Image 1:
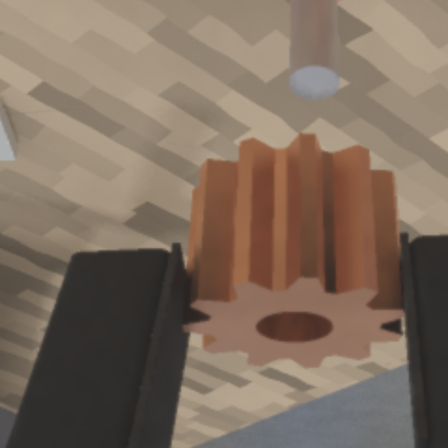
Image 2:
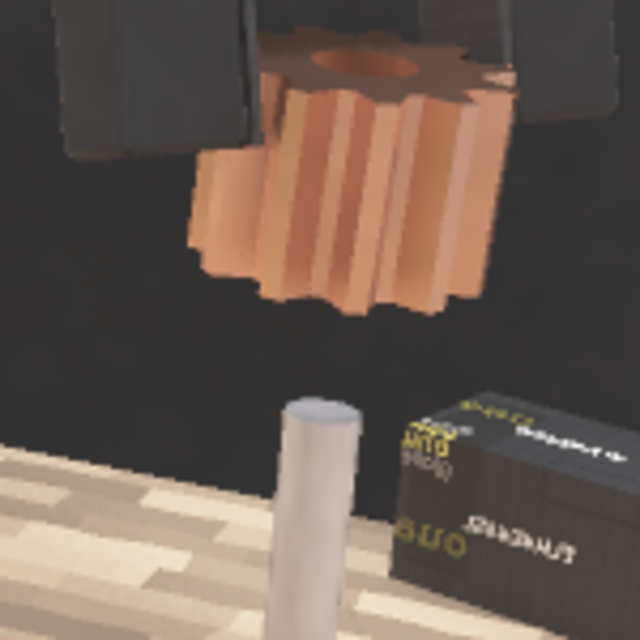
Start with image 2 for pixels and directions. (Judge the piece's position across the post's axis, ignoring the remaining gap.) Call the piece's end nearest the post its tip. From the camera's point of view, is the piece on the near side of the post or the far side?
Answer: The near side.
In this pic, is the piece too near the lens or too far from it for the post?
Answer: Too near
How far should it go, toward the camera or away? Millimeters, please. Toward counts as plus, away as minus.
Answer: -4.2 mm
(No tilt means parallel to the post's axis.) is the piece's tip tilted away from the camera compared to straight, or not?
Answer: yes
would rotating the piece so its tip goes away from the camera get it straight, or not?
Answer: no
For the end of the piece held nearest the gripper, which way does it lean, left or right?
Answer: right
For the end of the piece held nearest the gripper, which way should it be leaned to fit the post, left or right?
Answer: left
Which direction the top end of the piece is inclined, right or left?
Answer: It is inclined to the right.
